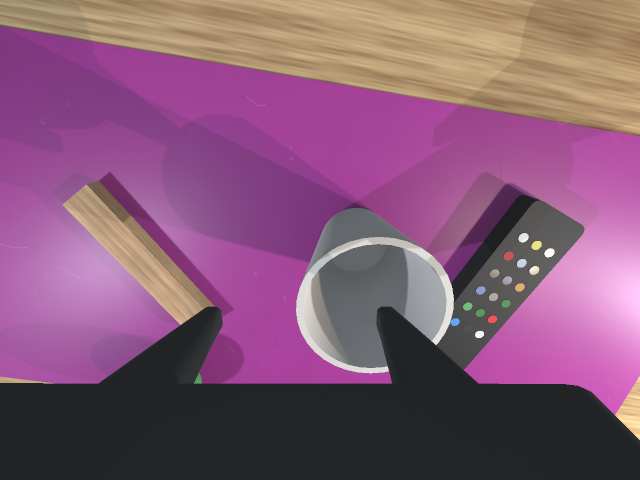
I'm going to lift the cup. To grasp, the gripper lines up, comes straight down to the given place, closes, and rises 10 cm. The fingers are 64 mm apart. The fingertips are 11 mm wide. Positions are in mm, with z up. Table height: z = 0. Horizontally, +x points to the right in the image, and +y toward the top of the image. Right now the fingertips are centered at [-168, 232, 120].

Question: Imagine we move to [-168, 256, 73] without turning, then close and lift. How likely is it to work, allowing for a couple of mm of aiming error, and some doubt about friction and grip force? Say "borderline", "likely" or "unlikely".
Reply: unlikely
